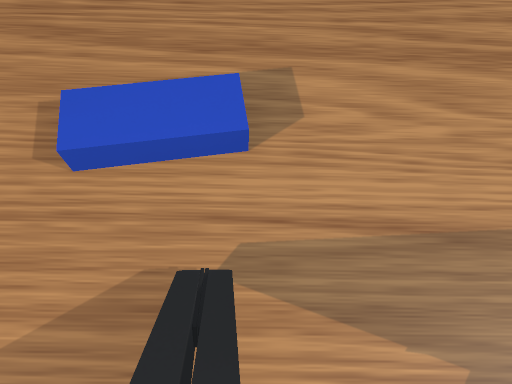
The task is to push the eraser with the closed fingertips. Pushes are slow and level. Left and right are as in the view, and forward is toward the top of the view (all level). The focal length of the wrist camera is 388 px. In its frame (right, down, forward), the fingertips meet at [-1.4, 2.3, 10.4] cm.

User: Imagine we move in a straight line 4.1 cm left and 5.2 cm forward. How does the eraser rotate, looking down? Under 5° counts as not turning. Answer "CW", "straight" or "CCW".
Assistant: CW

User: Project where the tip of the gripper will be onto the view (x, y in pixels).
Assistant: [87, 118]

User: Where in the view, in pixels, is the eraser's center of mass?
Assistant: [157, 121]
